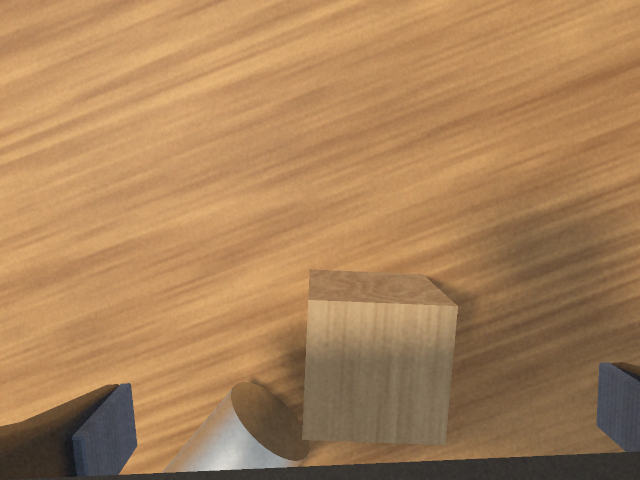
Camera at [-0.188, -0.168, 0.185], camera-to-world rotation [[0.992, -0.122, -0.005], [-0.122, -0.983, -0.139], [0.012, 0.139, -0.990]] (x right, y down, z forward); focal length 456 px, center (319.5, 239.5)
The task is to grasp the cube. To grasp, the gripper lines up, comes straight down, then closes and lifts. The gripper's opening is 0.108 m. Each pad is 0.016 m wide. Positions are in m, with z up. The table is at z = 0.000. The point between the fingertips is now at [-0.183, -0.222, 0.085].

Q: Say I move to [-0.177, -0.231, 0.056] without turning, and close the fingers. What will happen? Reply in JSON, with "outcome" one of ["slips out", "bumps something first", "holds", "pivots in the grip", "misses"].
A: {"outcome": "misses"}

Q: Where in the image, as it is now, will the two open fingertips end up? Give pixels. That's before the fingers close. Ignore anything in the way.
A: [197, 389] and [558, 373]

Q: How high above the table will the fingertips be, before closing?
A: 0.056 m

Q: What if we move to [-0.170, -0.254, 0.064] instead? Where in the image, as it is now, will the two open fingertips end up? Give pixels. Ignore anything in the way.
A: [226, 476] and [600, 460]

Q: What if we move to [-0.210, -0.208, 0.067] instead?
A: [50, 343] and [453, 326]

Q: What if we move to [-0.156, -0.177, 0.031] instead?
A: [252, 196] and [573, 183]

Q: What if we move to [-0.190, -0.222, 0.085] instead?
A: [103, 418] and [565, 397]

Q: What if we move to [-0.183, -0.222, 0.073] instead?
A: [152, 390] and [568, 372]

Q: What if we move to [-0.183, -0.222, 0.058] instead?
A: [171, 368] and [540, 352]
